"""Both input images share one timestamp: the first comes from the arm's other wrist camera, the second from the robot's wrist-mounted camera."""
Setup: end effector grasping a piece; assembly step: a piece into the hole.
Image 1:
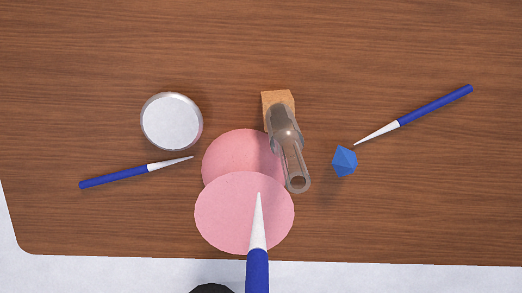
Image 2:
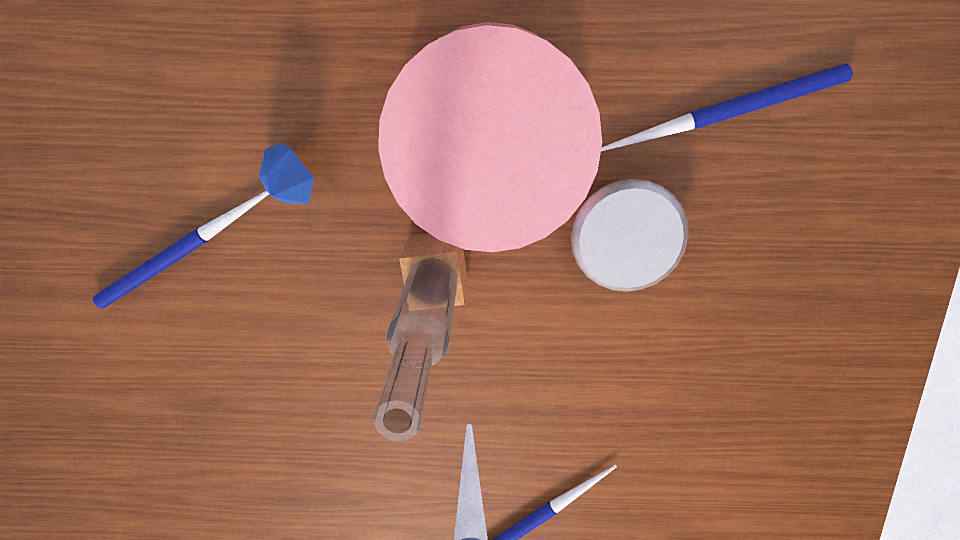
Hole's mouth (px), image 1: (298, 182)
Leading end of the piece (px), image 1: (258, 193)
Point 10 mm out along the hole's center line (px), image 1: (300, 192)
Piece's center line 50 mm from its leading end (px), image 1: (257, 261)
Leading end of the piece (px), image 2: (469, 426)
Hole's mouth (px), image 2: (397, 421)
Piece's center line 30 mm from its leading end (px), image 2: (470, 498)
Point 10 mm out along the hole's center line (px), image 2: (392, 441)
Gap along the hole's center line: 7.1 mm
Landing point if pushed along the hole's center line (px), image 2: (470, 412)
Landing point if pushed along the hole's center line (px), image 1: (258, 186)

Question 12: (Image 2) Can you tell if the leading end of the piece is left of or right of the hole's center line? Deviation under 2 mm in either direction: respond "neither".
Right

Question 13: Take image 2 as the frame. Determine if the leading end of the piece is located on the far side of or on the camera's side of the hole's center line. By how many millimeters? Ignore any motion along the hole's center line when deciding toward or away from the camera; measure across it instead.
Camera's side, 6.5 mm

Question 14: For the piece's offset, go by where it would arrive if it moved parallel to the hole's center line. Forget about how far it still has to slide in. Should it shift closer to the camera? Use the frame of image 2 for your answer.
No

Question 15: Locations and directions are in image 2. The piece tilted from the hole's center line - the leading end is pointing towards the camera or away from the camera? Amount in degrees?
Away, 1°
